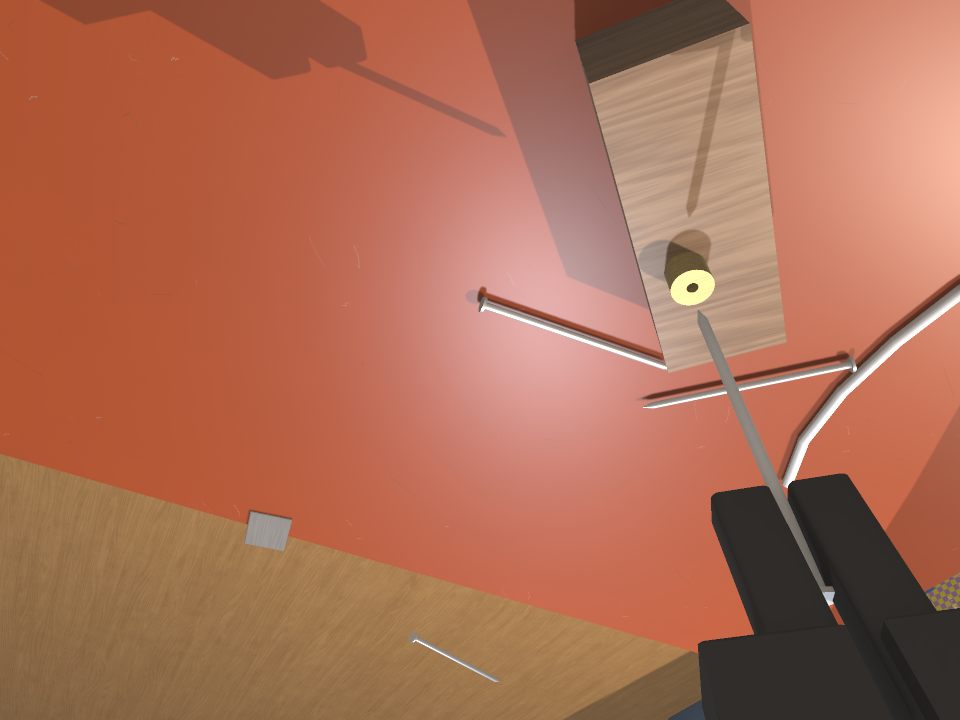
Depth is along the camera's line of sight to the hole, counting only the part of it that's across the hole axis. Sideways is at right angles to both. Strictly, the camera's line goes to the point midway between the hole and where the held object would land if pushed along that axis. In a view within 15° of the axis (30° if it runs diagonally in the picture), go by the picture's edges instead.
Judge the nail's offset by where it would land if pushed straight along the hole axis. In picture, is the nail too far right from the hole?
No

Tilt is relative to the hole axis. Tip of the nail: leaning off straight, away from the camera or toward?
Toward

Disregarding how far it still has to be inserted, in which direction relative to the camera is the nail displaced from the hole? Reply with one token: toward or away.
toward

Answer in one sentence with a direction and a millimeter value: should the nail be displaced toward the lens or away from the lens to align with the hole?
It should be displaced 1 mm away from the lens.
